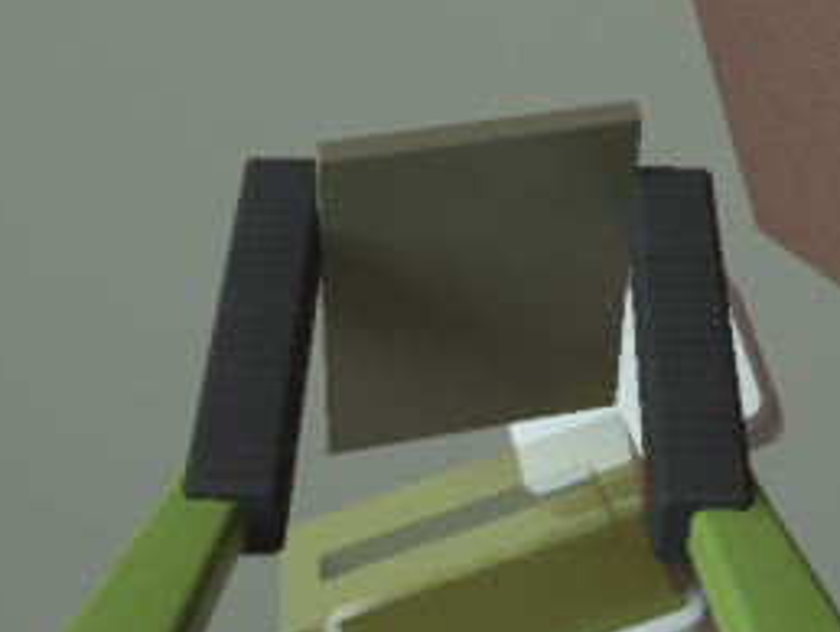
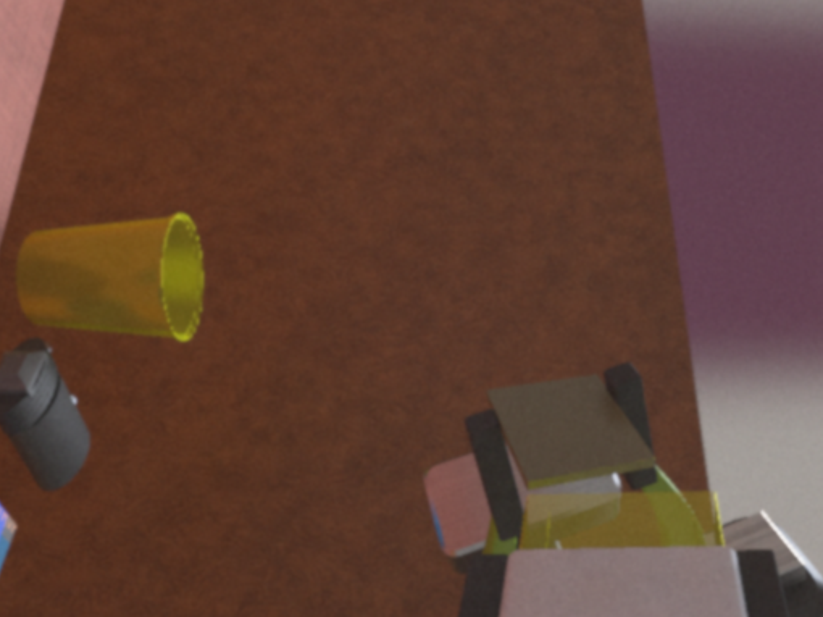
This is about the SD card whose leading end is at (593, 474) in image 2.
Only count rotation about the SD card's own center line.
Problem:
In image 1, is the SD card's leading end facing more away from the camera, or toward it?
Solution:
away
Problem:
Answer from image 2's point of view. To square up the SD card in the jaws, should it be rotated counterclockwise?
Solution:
yes
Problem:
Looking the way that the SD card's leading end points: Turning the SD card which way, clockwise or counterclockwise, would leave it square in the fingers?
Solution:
clockwise
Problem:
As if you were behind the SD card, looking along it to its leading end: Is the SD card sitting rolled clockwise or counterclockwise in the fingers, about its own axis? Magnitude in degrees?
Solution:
counterclockwise, 12°
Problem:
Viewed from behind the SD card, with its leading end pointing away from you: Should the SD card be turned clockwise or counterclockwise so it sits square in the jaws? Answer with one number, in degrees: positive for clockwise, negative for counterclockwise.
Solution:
12
